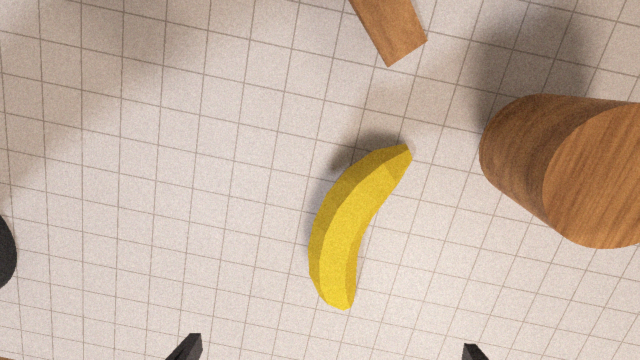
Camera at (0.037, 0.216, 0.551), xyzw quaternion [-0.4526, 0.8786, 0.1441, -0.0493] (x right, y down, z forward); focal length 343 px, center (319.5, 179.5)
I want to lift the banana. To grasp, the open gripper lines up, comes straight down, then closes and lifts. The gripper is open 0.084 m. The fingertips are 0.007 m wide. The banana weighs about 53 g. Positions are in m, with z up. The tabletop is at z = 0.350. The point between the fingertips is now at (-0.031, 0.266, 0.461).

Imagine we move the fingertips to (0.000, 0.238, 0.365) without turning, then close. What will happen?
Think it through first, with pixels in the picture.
Open fingertips: (267, 152) and (419, 154)
Their height above the table: 0.015 m
Way in: clear.
The fingers overlap it by 0.005 m from their tips.
They meet a corner or a slope.
That's too steep for friction to hold.
Answer: It slips out of the fingers as they lift.
